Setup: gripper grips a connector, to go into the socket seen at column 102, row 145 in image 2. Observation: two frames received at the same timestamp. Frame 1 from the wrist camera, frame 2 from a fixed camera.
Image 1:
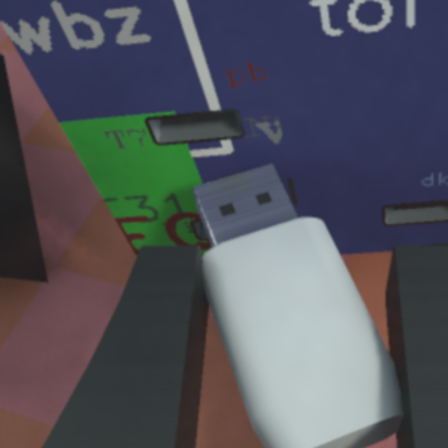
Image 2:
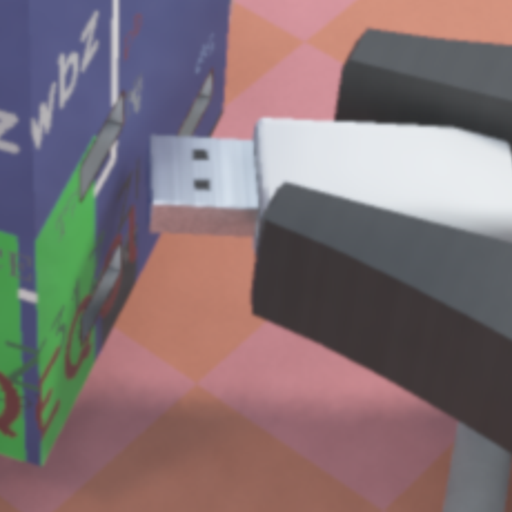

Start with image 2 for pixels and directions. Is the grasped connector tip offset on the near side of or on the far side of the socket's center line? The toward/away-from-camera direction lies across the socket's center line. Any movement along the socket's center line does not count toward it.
far side

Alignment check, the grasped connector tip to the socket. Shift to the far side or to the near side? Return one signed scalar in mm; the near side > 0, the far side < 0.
9

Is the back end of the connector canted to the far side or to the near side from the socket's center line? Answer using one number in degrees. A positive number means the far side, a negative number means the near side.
18

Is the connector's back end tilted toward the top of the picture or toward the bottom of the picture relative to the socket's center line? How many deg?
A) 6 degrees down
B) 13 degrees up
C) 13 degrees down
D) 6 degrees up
B

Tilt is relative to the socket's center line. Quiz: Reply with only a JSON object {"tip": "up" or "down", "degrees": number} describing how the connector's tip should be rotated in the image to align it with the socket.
{"tip": "up", "degrees": 13}

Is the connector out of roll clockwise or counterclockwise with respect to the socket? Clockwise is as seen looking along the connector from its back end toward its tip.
clockwise
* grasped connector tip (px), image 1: [234, 183]
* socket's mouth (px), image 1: [195, 127]
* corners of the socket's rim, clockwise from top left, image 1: [147, 119], [234, 111], [241, 135], [157, 143]
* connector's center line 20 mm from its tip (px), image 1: [282, 297]
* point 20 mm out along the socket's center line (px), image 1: [179, 246]
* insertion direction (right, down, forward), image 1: [0.00, -0.78, 0.62]
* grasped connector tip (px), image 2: [148, 182]
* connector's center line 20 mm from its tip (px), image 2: [326, 192]
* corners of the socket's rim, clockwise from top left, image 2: [122, 93], [122, 124], [81, 199], [80, 168]
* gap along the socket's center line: 4 mm
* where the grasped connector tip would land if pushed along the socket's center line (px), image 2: [115, 173]
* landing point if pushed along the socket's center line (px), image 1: [235, 162]

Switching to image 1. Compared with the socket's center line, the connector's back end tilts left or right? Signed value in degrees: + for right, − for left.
21

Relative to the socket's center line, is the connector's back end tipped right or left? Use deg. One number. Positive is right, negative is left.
21
